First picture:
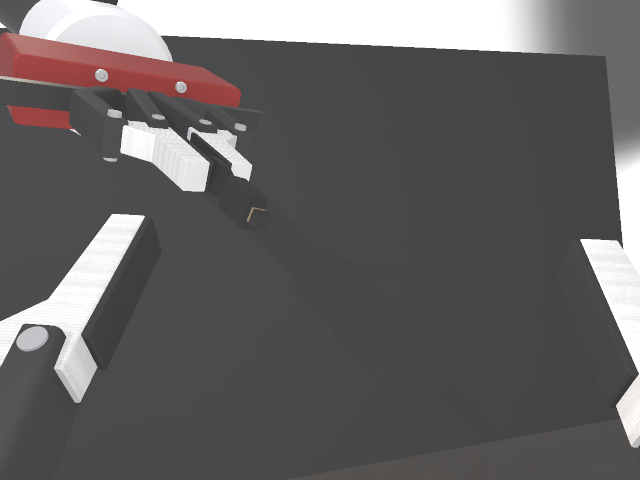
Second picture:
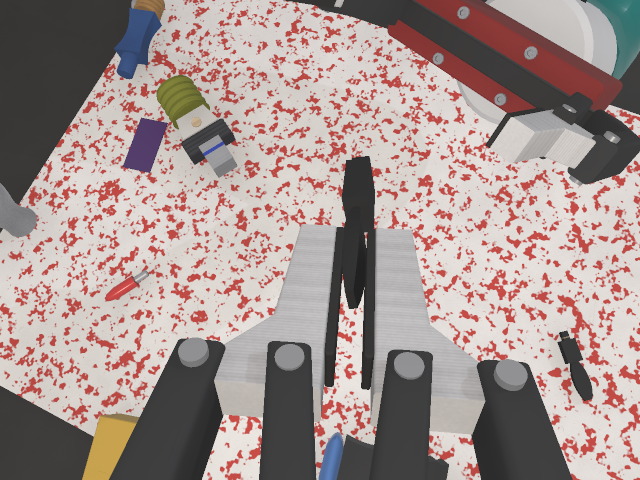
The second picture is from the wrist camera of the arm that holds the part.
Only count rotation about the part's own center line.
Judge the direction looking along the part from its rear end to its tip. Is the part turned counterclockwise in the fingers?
yes
